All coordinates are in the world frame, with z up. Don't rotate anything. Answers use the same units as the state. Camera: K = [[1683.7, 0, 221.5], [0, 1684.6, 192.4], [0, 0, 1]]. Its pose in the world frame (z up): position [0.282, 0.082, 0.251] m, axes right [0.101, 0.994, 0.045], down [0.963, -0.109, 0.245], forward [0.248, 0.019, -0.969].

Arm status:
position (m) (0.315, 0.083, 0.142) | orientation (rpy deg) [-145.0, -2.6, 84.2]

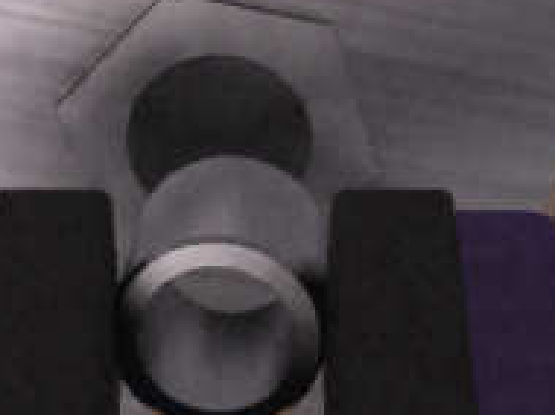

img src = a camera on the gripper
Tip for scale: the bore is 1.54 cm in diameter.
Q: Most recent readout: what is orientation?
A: [-145.0, -2.6, 84.2]
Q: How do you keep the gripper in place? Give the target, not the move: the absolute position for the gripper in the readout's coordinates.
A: (0.315, 0.083, 0.142)
